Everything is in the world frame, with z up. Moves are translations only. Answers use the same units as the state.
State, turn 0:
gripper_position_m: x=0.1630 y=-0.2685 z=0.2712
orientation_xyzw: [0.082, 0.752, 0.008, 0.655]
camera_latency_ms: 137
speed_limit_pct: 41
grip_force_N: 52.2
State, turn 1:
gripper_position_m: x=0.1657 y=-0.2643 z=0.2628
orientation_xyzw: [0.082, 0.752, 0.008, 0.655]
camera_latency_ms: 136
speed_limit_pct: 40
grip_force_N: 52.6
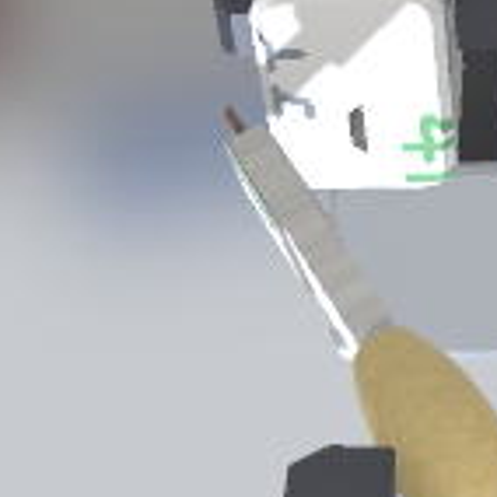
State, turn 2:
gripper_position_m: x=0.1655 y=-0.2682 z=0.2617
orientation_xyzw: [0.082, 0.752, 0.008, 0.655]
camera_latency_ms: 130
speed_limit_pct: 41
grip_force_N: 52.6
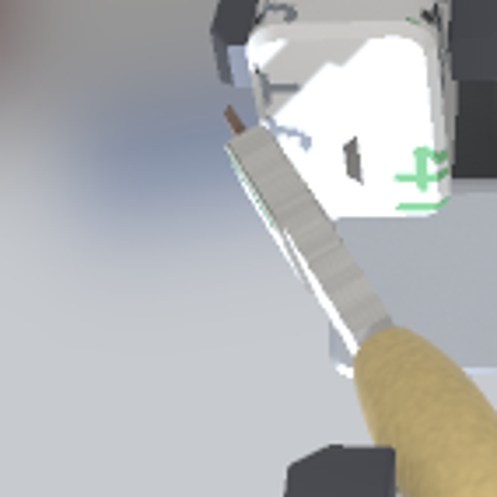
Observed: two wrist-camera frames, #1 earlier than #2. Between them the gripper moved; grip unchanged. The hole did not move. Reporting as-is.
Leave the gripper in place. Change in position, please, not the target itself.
x=0.0000 y=0.0000 z=0.0000

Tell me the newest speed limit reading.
41%

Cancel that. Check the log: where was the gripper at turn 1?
x=0.1657 y=-0.2643 z=0.2628
